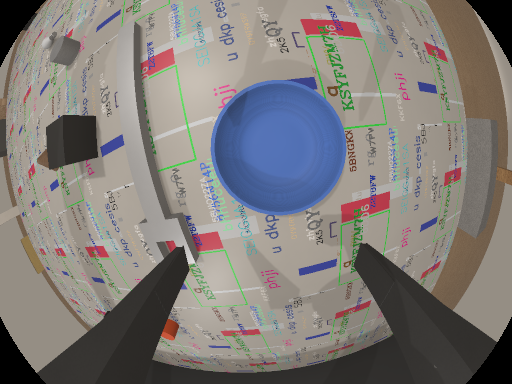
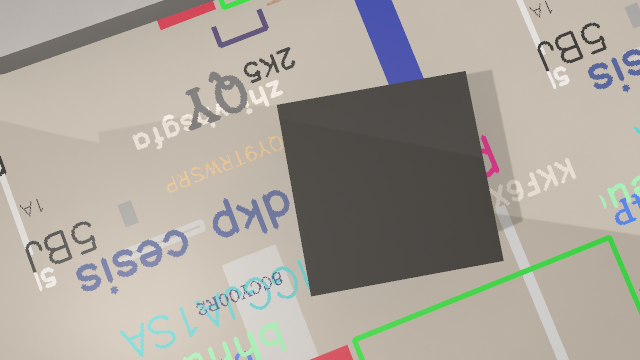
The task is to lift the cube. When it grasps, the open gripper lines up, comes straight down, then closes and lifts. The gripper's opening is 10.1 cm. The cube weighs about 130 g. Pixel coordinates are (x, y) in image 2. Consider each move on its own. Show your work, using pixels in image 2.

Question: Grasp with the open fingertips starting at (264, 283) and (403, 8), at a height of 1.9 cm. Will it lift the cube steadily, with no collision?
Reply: Way in: clear.
The fingers overlap it by 3.3 cm from their tips.
They meet a corner or a slope.
That's too steep for friction to hold.
Answer: No

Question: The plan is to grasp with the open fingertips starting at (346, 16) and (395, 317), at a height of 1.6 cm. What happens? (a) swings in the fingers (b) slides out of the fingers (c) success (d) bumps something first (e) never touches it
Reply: Way in: clear.
The fingers overlap it by 3.6 cm from their tips.
Width at the pads: 5.1 cm
Once gripped, the pads press on it head-on.
Weight: about 130 g
Center of mass: (379, 187), 0.1 cm horizontally from the middle of where it's gripped
The pads can hold that.
Answer: c

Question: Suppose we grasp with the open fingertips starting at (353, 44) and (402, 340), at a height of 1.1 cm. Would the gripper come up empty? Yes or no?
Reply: Way in: clear.
The fingers overlap it by 4.1 cm from their tips.
Width at the pads: 5.1 cm
Once gripped, the pads press on it head-on.
Weight: about 130 g
Center of mass: (379, 187), 0.1 cm horizontally from the middle of where it's gripped
The pads can hold that.
Answer: No
